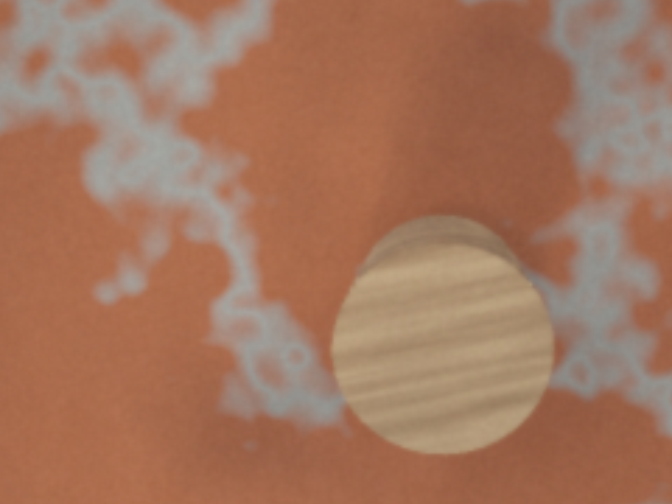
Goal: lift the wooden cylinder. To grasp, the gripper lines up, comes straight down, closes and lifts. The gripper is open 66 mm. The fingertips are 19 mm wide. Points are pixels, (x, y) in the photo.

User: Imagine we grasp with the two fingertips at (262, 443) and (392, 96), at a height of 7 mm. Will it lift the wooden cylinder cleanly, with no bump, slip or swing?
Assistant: No.
